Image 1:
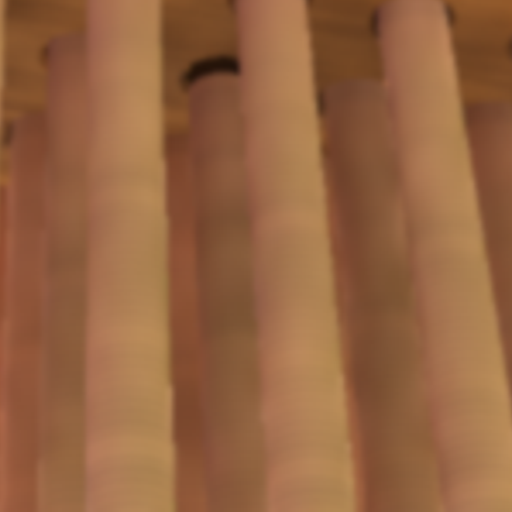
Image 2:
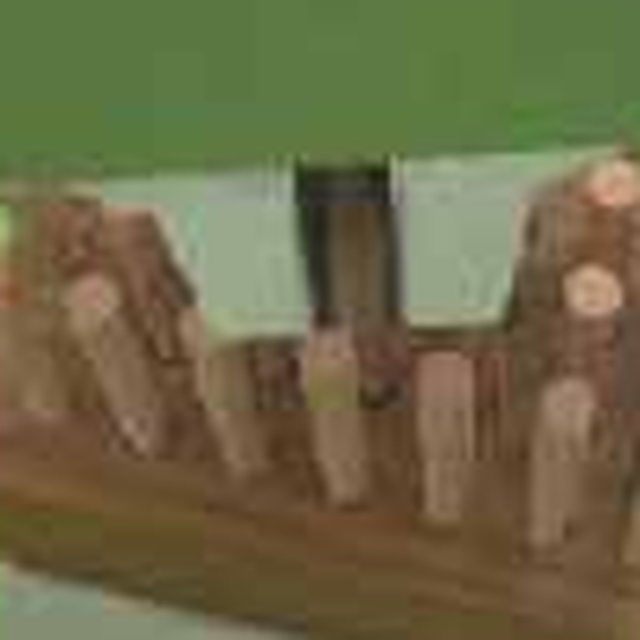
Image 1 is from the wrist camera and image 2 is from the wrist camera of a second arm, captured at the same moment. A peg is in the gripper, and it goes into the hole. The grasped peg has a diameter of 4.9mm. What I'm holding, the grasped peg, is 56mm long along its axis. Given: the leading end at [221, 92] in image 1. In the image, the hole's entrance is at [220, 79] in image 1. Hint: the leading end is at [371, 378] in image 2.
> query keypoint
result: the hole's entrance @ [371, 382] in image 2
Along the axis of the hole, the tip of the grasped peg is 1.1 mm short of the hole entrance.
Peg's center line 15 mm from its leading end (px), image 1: [232, 282]
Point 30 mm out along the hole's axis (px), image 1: [244, 490]
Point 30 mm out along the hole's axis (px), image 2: [359, 274]
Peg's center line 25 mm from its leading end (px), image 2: [361, 290]
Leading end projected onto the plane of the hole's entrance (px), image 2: [371, 381]
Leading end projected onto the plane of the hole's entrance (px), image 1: [220, 80]
